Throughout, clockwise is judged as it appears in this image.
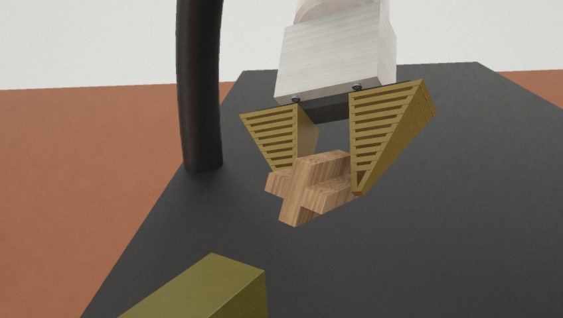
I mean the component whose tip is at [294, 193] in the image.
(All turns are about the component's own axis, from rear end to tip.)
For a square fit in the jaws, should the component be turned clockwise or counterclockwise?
Counterclockwise
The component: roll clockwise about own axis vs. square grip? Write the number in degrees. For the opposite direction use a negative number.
26
